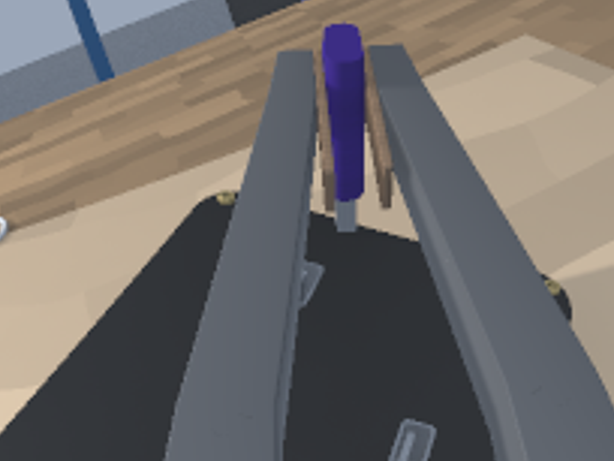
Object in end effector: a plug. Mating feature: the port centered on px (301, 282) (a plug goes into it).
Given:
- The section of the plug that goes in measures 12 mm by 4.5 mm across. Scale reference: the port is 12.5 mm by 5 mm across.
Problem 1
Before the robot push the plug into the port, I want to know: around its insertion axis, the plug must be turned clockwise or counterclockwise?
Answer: Clockwise
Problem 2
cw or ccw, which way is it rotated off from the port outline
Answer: ccw
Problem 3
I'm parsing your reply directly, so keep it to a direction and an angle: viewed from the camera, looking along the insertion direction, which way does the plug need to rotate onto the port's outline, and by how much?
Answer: clockwise 22°
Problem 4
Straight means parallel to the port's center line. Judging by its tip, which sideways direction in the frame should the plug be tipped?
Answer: Left
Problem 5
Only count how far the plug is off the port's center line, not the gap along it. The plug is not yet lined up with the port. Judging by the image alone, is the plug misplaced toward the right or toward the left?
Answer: Toward the right
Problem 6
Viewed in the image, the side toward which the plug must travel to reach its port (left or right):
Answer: Left
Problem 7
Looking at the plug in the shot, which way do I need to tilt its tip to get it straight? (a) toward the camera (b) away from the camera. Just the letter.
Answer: a
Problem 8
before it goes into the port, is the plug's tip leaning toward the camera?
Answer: no
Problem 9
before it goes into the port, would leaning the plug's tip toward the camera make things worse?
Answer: no
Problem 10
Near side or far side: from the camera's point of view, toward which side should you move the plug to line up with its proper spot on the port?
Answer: Near side
